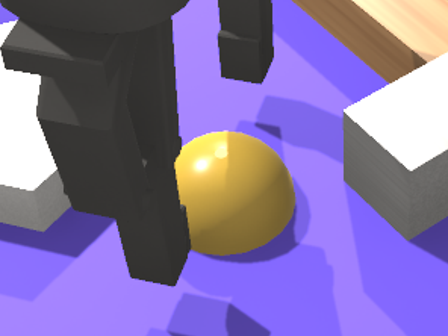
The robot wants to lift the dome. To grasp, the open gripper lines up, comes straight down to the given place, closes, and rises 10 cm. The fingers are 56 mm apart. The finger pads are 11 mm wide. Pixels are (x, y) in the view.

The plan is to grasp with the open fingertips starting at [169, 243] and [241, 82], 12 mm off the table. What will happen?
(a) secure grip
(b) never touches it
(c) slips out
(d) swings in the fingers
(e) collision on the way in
c
